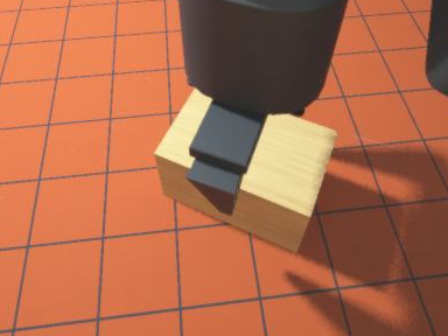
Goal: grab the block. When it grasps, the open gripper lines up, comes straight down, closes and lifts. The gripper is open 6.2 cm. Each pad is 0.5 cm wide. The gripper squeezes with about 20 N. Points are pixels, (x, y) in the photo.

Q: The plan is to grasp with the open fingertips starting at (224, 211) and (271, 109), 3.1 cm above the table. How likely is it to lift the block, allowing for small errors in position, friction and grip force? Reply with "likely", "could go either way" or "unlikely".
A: likely
